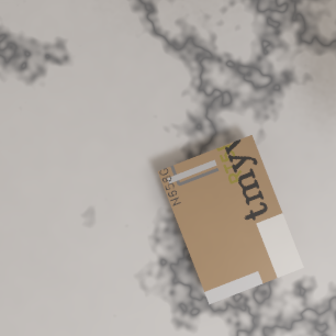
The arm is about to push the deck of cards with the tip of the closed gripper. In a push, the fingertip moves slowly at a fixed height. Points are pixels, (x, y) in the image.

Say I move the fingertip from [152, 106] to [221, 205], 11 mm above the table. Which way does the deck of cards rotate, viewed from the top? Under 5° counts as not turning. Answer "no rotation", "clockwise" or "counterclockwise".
no rotation
